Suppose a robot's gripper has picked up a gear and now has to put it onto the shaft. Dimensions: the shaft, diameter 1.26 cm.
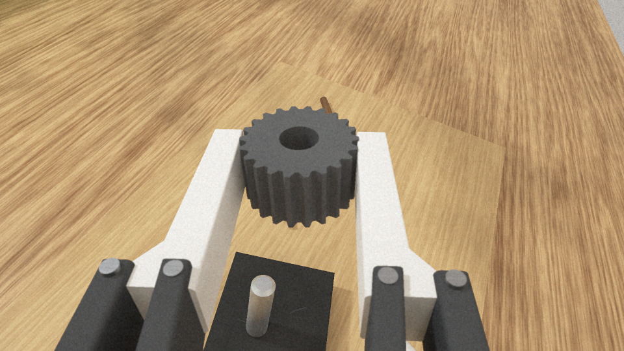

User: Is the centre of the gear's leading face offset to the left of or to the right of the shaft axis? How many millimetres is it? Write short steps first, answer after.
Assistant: Lower end at x=301, y=187, shaft at x=263, y=283
Gap along the axis ≈ 80.0 mm
Pushed straight on, it lands at x=277, y=297
Its miss has a component of 16.1 px right
Scale that way ≈ 2.0 px/mm
Offset = 16.1 / 2.0 = 8.0 mm
Answer: right, 8.0 mm
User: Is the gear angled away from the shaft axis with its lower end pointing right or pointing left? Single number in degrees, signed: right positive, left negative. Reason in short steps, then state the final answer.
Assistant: Lower end at x=301, y=187
20 mm back along its center line: x=299, y=143
If it were straight, that would be at x=309, y=145
The difference has a component of 11.0 px left
At about 3.02 px/mm, that's 11.0 / 3.02 = 3.6 mm
Its top leans asin(3.6 / 20) = 10° that way, so its lower end points right
Answer: +10
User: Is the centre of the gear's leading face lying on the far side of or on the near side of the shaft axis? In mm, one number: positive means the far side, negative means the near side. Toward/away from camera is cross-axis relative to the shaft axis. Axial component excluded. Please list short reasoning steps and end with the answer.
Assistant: Lower end at x=301, y=187, shaft at x=263, y=283
Gap along the axis ≈ 80.0 mm
Pushed straight on, it lands at x=277, y=297
Its miss has a component of 11.3 px to the near side
Scale that way ≈ 1.8 px/mm
Offset = 11.3 / 1.8 = 6.3 mm
Answer: -6.3
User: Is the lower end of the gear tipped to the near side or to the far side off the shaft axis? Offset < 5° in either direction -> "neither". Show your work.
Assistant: If it were straight, the gear would be seen about 44° from end-on
It's seen about 47° from end-on
Its top leans 47 - 44 = 3° to the far side, so its lower end points to the near side
Answer: neither
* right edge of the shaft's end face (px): x=271, y=285
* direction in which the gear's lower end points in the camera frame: [0.01, 0.75, 0.66]
